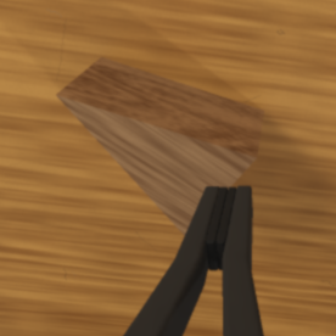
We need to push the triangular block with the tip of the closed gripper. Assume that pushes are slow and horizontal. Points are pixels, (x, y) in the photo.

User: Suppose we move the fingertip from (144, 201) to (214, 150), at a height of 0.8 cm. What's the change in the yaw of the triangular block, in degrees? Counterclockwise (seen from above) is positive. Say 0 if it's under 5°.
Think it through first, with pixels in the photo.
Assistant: In the photo, it goes mostly right.
The center of mass is at (181, 139). Projected to the push's height, it's at (187, 125).
The push's line passes below the center of mass.
Pushing right, below the center of mass, turns it counterclockwise.
Answer: 38
